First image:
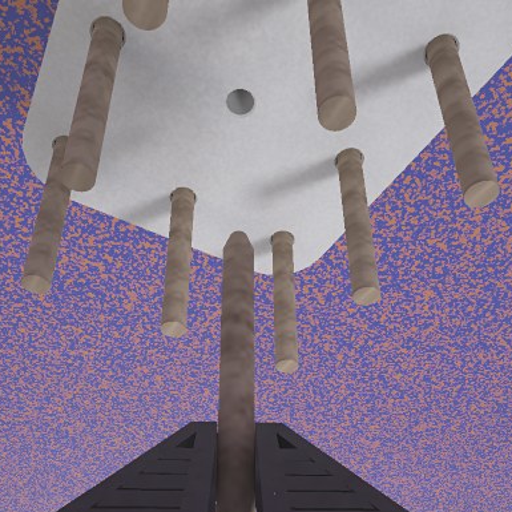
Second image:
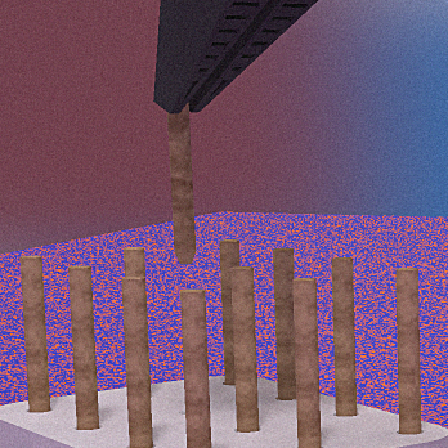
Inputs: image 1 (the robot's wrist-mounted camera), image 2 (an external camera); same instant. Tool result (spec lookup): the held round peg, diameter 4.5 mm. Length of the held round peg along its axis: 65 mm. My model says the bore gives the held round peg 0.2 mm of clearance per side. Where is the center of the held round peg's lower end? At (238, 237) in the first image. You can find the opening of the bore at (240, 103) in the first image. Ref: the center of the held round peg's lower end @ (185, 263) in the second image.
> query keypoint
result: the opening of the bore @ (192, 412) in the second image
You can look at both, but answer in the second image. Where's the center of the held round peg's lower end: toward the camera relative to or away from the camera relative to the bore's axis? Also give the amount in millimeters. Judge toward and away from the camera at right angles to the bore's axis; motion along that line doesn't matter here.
0.0 mm
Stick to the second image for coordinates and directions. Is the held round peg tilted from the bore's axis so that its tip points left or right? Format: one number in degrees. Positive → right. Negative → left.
0
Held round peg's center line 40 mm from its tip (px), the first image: (235, 494)
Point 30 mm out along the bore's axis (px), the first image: (238, 227)
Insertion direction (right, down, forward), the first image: [0.00, -0.86, 0.50]
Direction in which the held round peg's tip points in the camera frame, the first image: [0.00, -0.87, 0.50]
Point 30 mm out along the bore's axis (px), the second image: (186, 272)
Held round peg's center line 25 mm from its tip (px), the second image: (179, 144)
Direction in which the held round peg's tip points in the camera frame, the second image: [0.01, 0.99, 0.17]
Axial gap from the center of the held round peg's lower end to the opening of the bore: 32.0 mm
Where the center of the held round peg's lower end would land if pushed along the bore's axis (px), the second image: (192, 412)
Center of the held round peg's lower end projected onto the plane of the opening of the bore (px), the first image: (240, 103)
